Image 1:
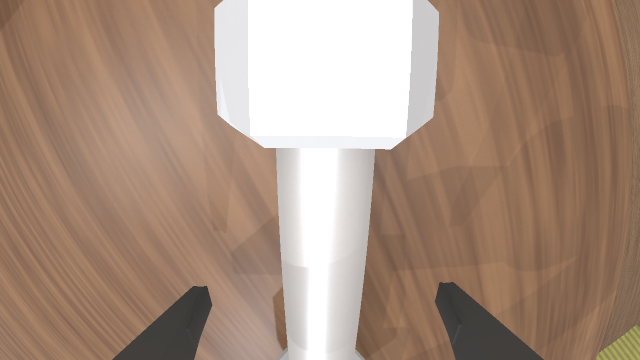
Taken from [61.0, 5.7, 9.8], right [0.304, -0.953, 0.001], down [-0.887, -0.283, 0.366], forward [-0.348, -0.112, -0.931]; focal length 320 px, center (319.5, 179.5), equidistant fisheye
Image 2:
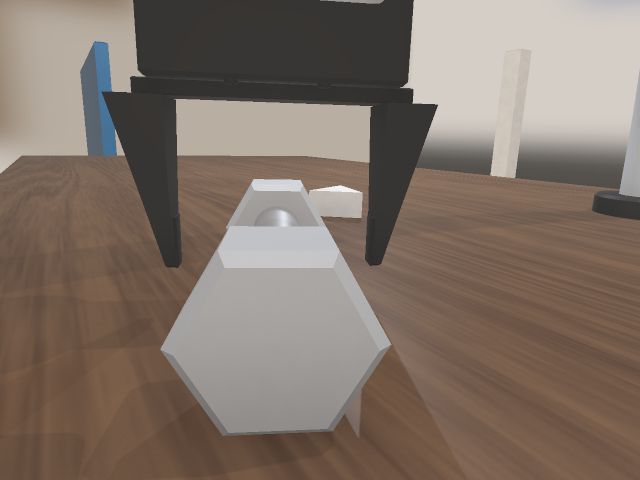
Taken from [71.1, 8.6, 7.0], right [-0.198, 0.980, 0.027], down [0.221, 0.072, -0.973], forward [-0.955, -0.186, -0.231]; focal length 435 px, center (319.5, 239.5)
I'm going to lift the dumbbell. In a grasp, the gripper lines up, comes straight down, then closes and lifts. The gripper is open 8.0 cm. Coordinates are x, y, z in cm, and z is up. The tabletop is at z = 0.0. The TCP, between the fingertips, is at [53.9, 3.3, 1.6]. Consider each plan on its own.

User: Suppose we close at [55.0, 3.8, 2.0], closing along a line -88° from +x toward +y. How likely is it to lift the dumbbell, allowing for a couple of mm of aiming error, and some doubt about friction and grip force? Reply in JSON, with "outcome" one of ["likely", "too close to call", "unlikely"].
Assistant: {"outcome": "too close to call"}

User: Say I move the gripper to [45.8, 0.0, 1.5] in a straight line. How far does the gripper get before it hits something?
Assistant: All the way

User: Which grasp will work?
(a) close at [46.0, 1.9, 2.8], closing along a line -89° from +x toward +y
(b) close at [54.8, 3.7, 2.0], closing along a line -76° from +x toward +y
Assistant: (b)

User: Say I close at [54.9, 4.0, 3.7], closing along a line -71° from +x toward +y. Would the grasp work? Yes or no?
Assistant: No

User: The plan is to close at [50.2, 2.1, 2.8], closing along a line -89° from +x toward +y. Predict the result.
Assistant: It slips out of the fingers as they lift.

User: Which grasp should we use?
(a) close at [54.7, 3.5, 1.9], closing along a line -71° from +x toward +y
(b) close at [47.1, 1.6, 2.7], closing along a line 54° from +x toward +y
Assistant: (a)

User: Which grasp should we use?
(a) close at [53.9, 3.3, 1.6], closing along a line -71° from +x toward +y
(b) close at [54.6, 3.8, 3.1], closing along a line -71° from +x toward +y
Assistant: (a)

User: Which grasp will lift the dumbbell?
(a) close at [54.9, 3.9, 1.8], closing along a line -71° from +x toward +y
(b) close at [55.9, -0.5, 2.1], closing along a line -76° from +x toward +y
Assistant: (a)

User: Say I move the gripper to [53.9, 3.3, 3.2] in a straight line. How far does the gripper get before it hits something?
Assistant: All the way

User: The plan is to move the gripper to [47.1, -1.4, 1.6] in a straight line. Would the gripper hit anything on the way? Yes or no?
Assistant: Yes

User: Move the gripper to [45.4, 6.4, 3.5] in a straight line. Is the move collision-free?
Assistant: No.

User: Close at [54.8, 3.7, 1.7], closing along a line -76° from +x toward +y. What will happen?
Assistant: It's held firmly, and lifts cleanly.

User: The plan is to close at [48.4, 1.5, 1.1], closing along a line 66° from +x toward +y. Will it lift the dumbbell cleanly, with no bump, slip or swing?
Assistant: No.

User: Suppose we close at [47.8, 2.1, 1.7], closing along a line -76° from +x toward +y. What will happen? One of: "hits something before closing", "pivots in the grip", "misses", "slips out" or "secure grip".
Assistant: pivots in the grip

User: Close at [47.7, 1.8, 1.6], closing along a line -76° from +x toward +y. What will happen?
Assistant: It swings in the fingers, since they grip too far from its center of mass.
